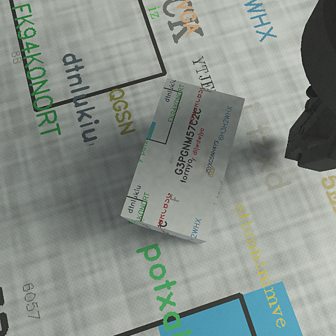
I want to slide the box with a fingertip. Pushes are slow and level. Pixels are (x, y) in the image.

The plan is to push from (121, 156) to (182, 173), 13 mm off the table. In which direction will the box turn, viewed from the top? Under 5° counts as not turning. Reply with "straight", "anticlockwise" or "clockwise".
straight

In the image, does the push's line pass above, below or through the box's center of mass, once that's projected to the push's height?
Through it

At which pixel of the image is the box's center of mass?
(185, 167)
